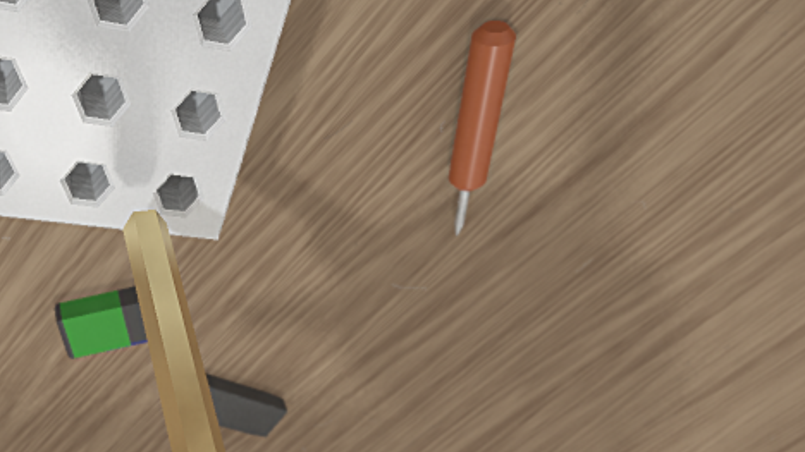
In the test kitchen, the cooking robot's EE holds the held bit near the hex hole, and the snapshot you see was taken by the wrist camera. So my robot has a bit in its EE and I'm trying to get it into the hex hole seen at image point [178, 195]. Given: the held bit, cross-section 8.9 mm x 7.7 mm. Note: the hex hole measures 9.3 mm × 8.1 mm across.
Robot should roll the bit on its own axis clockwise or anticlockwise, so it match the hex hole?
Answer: clockwise

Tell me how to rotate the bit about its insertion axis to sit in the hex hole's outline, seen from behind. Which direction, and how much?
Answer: Clockwise, 15 degrees

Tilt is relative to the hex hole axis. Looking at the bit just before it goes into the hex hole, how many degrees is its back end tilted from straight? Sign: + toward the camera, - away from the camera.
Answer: -7°

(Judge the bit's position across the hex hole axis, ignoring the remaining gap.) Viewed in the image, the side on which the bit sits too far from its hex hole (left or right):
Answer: Left

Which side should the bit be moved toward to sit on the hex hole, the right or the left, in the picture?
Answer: right

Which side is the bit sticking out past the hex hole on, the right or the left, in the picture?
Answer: left

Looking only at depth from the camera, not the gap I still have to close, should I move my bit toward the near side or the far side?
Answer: Toward the far side.

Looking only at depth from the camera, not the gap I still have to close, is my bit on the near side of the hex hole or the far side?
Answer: It's on the near side.

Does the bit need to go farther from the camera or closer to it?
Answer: Farther from the camera, by 3 mm.
